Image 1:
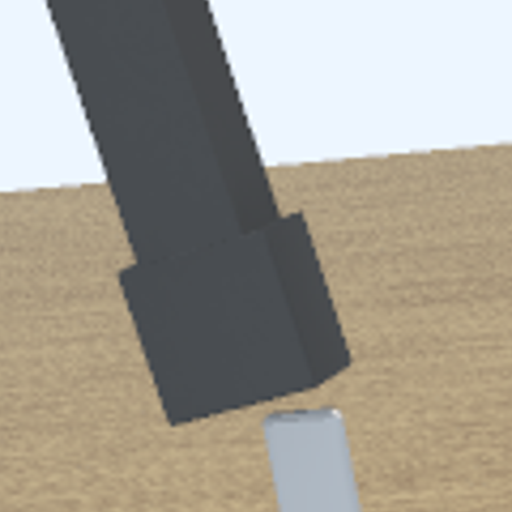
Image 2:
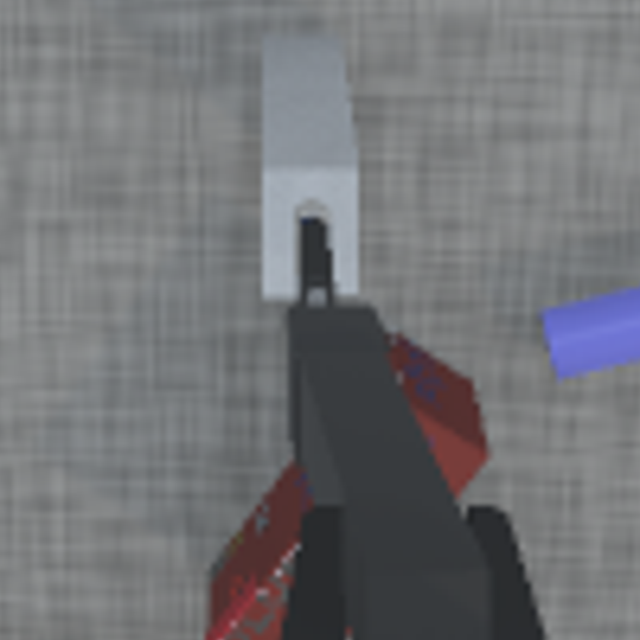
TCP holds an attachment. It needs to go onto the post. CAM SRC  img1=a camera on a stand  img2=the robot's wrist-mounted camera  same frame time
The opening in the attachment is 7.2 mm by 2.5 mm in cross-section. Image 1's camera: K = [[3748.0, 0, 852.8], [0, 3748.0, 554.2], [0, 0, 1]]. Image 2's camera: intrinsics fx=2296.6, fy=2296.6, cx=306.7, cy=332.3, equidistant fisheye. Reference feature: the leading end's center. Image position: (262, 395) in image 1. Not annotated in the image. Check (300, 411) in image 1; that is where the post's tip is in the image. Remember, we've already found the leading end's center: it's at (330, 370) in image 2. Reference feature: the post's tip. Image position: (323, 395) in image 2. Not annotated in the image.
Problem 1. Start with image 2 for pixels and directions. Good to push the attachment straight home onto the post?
No. Swing the attachment's tail end 4° left and 9° away from the camera, pivoting on its leading end. Move the attachment 0.9 mm left and 3.3 mm away from the camera. Then guide it straight on.
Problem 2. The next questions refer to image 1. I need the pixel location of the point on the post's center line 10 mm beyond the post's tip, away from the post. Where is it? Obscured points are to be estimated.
(277, 291)
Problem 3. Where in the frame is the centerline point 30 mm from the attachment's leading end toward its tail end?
(139, 37)
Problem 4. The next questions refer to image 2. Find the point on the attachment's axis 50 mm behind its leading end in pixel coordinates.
(382, 510)
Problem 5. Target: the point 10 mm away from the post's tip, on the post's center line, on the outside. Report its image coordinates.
(326, 435)
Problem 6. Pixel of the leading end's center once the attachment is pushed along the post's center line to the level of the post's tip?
(330, 365)
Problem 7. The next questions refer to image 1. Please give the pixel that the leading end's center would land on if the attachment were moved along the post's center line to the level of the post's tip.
(265, 412)
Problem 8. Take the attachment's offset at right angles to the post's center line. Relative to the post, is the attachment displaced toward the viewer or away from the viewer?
Away from the viewer
